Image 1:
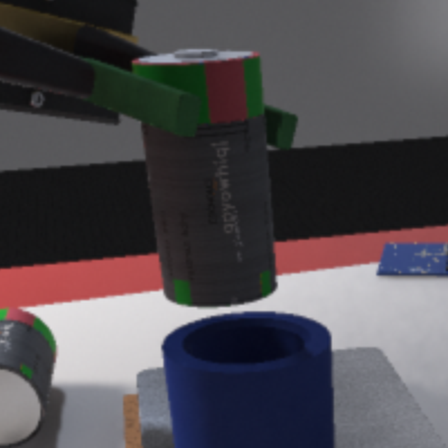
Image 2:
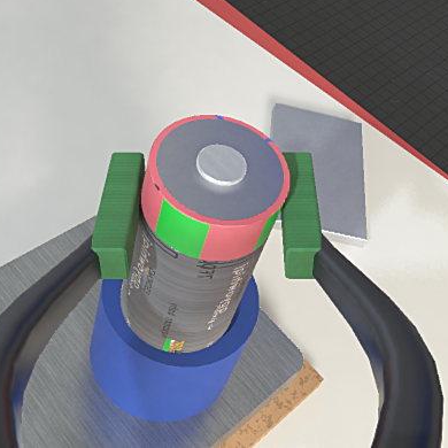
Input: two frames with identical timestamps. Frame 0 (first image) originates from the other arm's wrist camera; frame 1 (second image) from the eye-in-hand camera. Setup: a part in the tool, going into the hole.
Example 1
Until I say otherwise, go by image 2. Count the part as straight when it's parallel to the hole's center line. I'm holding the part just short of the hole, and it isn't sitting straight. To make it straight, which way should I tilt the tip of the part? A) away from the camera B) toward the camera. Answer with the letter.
B

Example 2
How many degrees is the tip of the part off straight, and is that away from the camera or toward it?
2°, away from the camera

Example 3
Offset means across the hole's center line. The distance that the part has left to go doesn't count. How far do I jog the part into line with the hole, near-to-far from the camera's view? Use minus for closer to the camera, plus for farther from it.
+10.7 mm

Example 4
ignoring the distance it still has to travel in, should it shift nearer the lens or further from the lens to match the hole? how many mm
further from the lens, 10.7 mm
